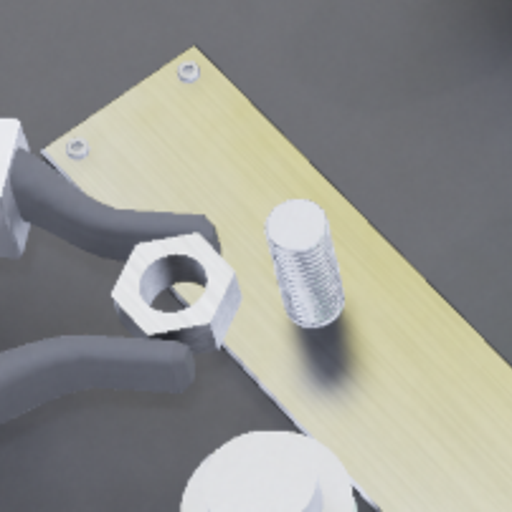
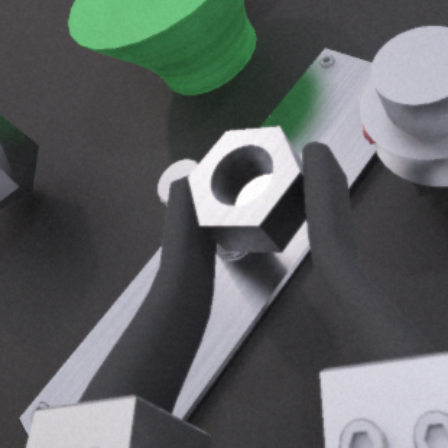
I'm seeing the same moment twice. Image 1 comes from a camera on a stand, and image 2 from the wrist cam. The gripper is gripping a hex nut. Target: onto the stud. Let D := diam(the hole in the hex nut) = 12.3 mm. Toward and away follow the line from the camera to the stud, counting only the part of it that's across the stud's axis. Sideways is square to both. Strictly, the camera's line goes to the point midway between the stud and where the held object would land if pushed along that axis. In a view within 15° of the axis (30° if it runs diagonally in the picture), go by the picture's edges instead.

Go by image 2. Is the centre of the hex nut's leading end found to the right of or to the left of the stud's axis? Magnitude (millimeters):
9.9 mm right
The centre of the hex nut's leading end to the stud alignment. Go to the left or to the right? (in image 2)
Left
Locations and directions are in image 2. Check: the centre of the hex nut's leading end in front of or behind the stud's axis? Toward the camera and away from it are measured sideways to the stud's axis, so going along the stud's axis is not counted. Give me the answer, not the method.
In front
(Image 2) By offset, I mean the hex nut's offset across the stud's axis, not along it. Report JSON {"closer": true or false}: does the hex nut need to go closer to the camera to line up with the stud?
{"closer": false}
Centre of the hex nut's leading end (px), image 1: [182, 311]
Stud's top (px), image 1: [296, 224]
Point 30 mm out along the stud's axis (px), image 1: [275, 137]
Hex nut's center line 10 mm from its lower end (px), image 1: [173, 283]
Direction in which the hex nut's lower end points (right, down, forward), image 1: [0.00, 0.59, 0.81]
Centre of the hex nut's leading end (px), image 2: [264, 203]
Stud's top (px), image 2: [178, 180]
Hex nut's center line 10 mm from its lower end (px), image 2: [241, 174]
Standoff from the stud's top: 6.6 mm
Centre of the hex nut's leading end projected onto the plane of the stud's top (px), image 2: [278, 220]
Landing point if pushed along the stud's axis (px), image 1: [187, 329]
